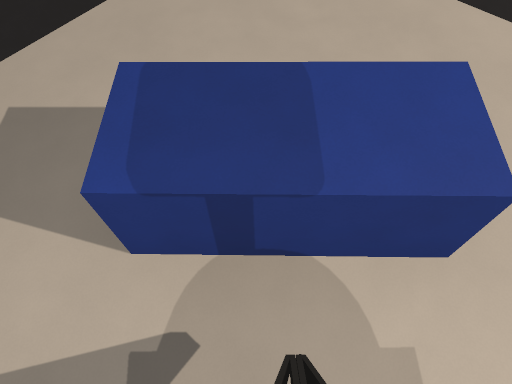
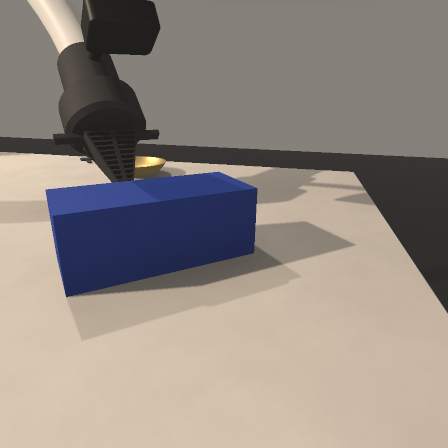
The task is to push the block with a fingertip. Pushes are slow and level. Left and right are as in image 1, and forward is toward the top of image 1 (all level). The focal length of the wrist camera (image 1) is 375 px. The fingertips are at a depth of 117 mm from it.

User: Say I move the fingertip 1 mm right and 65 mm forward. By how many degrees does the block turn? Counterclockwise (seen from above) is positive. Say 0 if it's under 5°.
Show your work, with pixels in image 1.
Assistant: The push goes from [295, 361] to [289, 183].
In image 1, it goes mostly up.
The center of mass is at [289, 163].
The push's line passes through the center of mass.
Pushing up, through the center of mass, slides it with almost no turn.
Answer: 0

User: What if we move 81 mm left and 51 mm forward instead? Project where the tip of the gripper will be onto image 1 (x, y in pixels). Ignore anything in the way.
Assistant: [76, 217]
